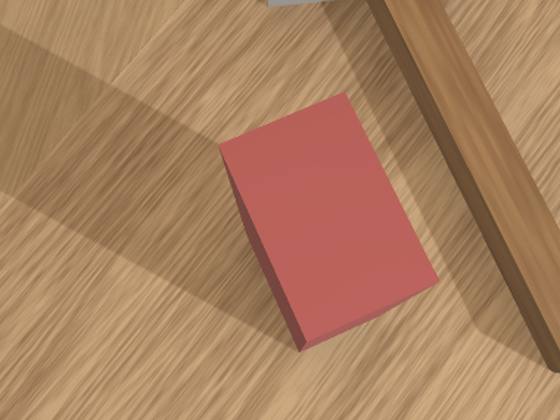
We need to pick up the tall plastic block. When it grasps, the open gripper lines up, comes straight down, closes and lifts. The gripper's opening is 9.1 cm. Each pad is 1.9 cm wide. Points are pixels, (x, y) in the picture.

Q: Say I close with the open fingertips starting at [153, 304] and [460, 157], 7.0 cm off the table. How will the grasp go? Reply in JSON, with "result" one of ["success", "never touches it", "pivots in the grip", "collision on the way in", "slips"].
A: {"result": "success"}
